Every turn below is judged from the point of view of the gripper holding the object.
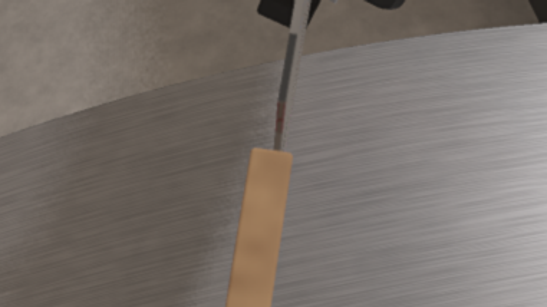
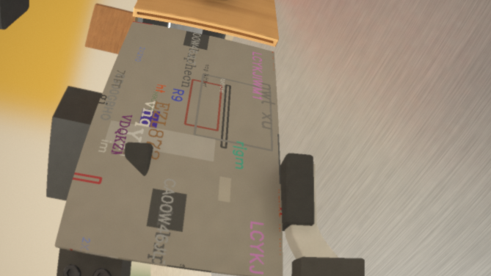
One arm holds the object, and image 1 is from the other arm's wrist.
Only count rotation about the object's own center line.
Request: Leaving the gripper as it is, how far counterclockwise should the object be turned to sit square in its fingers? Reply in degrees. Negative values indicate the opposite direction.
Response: 11
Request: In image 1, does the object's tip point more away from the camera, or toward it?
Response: toward
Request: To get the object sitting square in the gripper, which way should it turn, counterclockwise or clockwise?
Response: counterclockwise
